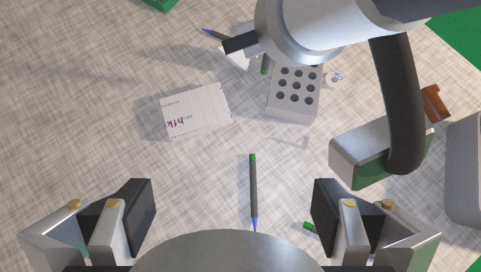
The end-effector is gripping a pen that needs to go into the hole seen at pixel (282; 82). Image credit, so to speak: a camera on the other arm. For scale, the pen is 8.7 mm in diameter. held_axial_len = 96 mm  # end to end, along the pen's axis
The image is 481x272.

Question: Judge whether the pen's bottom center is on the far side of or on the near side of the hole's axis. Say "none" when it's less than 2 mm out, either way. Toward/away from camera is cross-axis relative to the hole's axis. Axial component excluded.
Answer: Near side

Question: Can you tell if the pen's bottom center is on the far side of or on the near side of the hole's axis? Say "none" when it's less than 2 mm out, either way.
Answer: Near side

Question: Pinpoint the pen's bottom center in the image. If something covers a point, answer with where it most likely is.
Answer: (263, 72)

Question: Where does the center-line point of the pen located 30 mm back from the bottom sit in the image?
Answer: (267, 57)

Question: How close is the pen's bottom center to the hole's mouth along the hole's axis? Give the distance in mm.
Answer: 35 mm

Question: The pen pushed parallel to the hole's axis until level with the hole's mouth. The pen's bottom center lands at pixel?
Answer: (261, 87)
